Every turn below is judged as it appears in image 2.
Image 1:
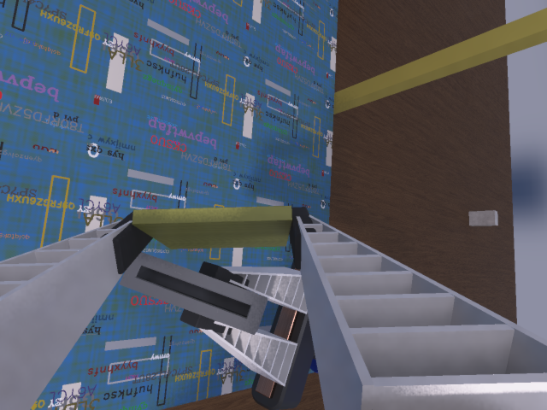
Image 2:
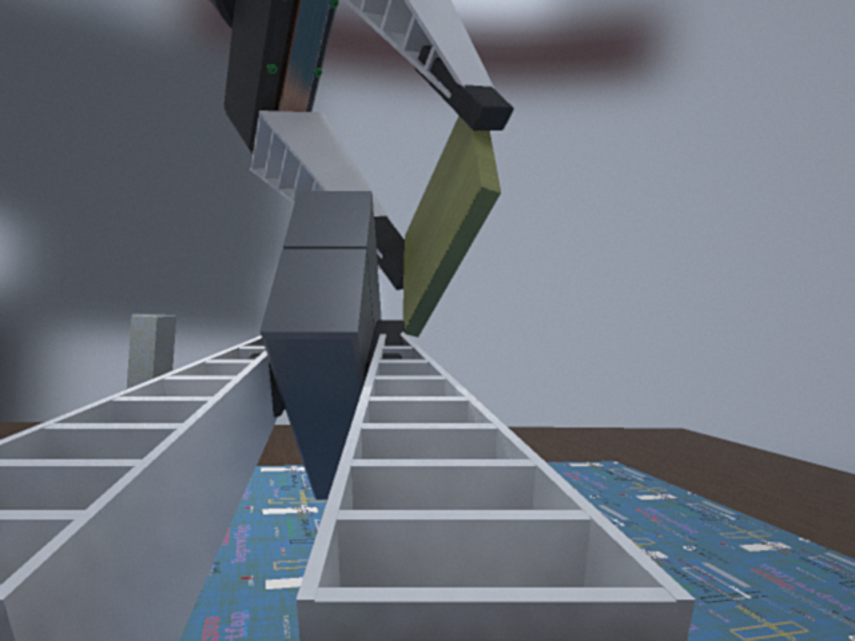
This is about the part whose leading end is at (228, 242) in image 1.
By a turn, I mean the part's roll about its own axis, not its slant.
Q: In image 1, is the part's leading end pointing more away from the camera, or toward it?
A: away
